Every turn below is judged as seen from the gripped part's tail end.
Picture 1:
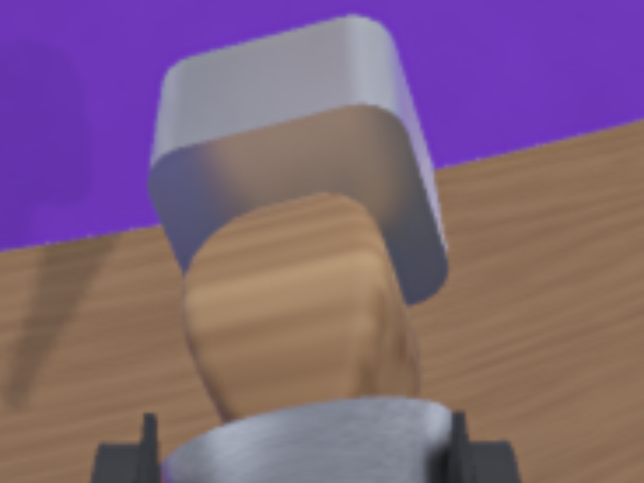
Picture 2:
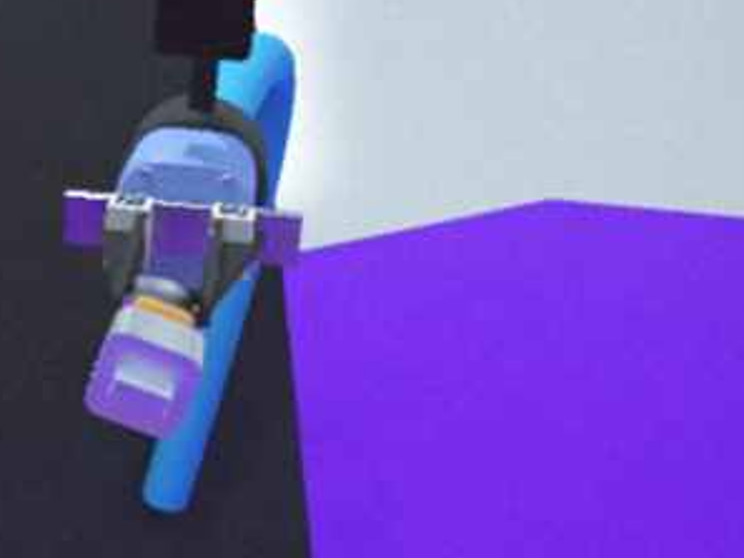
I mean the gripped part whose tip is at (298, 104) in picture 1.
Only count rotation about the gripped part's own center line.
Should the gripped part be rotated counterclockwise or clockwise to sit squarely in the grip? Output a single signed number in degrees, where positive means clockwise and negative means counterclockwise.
16.9
